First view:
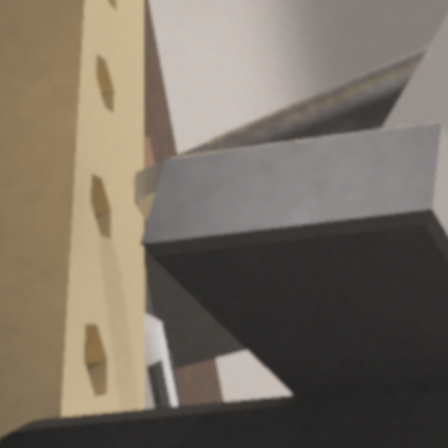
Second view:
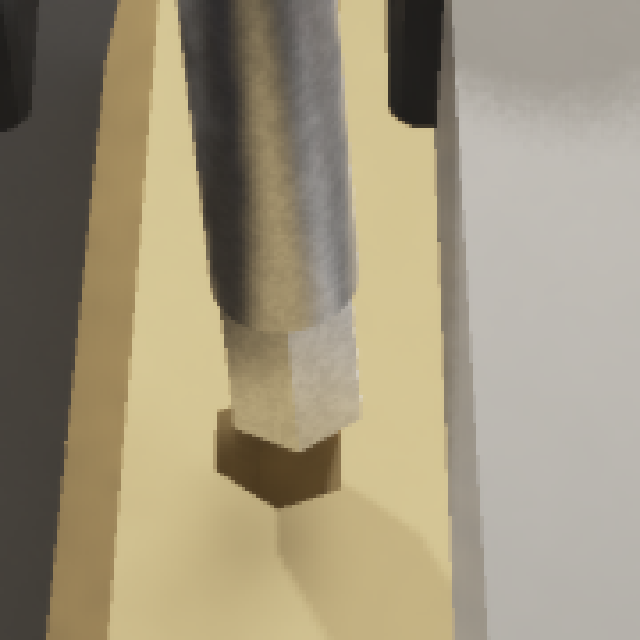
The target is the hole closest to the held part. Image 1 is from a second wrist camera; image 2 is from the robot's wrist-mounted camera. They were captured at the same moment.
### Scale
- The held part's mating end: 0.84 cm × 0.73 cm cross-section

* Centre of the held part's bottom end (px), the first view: x=148, y=202
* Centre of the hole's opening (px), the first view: x=101, y=206
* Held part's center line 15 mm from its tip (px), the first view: x=262, y=153
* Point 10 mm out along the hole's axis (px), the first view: x=186, y=186
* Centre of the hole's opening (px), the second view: x=278, y=449
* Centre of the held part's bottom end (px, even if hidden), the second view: x=297, y=400
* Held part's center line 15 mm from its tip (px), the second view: x=278, y=210
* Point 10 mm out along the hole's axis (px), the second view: x=313, y=331
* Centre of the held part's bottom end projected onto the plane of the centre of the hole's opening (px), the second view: x=278, y=465
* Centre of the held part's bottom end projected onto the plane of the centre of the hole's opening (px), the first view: x=100, y=213

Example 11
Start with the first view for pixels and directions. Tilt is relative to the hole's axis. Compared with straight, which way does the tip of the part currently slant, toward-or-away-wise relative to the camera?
Away from the camera

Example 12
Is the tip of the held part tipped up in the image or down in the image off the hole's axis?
Down

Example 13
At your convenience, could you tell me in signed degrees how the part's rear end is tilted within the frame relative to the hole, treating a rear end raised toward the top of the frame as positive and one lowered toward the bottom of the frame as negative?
+10°

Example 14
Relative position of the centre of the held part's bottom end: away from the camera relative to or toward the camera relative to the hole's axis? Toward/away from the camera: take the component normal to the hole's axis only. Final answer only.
Toward

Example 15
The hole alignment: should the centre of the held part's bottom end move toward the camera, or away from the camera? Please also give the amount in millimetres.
1 mm away

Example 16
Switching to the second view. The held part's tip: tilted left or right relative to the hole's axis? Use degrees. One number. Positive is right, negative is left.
+15

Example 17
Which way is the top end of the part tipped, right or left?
It's tipped left.
